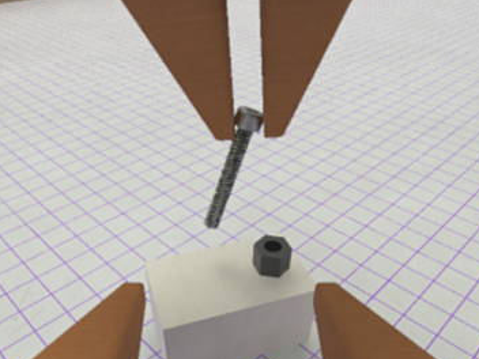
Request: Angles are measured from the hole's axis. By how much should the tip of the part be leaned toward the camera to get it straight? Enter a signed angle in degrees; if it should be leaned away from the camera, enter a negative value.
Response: -9°
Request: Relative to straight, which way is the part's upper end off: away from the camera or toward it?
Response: Its upper end is off away from the camera.
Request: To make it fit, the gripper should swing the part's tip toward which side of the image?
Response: Right
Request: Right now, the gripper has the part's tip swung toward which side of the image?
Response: Left
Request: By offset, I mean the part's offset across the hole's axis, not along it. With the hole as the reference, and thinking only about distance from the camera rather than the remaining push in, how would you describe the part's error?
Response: Further from the camera than the target
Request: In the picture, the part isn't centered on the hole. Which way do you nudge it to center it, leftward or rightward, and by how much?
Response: Rightward, 23.0 mm
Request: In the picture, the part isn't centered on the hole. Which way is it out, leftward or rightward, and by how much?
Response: Leftward, 23.0 mm
